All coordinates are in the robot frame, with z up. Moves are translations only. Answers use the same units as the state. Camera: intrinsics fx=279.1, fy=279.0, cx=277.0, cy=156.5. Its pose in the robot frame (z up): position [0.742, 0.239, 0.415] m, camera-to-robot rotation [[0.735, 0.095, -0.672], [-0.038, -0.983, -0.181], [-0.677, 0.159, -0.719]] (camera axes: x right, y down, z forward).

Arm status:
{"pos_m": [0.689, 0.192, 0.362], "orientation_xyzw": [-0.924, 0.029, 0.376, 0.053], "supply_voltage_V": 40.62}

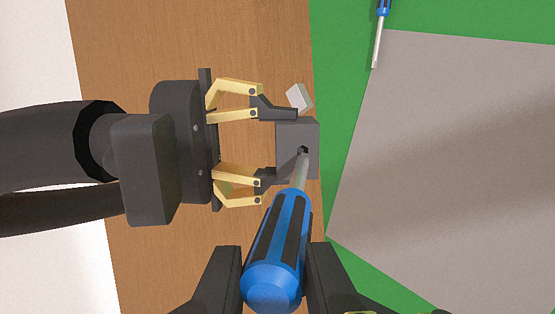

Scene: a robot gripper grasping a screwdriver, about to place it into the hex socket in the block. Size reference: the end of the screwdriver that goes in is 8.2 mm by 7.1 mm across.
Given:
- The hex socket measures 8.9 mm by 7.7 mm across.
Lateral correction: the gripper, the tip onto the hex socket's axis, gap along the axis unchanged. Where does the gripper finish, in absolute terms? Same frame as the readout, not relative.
[0.689, 0.194, 0.362]
